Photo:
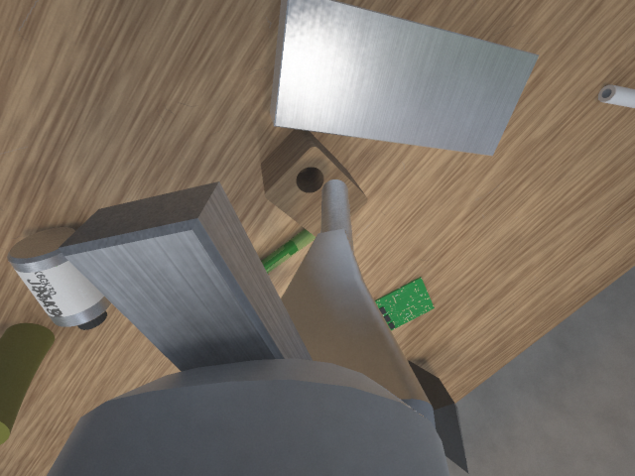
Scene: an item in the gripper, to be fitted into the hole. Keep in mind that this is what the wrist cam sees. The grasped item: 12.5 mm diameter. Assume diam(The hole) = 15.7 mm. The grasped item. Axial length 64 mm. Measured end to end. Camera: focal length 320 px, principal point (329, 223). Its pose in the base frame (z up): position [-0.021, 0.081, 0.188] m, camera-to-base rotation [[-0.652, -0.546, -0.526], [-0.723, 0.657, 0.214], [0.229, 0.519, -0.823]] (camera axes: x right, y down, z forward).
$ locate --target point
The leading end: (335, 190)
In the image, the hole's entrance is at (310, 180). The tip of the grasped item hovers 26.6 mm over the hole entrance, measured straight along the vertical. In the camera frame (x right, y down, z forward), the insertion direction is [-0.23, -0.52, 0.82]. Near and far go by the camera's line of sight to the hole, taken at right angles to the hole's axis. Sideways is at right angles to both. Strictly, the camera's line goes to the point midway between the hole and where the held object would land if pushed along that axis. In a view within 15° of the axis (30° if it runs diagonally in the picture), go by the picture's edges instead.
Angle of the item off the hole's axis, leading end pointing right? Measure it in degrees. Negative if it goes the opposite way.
14
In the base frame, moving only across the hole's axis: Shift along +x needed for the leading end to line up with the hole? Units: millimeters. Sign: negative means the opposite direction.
1
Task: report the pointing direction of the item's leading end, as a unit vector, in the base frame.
[-0.10, -0.22, -0.97]
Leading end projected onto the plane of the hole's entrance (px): (323, 169)
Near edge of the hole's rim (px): (304, 168)
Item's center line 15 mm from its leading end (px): (335, 208)
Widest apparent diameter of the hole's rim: 28 px
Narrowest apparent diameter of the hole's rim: 26 px
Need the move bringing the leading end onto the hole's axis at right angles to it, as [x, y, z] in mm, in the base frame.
[1.0, 9.1, 0.0]
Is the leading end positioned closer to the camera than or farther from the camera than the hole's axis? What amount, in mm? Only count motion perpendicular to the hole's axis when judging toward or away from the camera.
2 mm closer
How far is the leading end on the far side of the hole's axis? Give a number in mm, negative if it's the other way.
-2
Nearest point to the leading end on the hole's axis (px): (320, 202)
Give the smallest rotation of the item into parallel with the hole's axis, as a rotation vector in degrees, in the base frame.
[13, -6, 0]
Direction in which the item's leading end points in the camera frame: [0.00, -0.59, 0.81]
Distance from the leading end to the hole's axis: 9 mm
